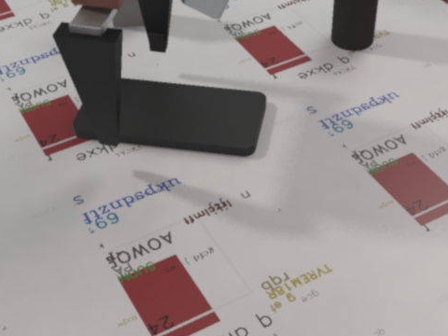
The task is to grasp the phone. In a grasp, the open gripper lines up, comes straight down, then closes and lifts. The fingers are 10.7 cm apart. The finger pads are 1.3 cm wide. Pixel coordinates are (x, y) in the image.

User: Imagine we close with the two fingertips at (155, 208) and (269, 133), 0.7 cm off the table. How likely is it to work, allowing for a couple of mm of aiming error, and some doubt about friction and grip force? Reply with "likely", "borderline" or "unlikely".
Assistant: unlikely
